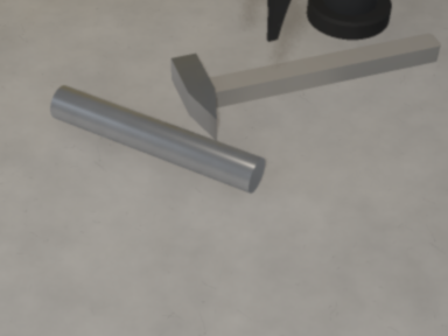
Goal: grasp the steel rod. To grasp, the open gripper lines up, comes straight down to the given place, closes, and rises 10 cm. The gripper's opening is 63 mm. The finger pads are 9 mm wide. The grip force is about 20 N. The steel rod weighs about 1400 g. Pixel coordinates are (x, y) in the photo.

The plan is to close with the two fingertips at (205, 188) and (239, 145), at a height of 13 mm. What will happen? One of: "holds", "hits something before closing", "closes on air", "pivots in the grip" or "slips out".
pivots in the grip
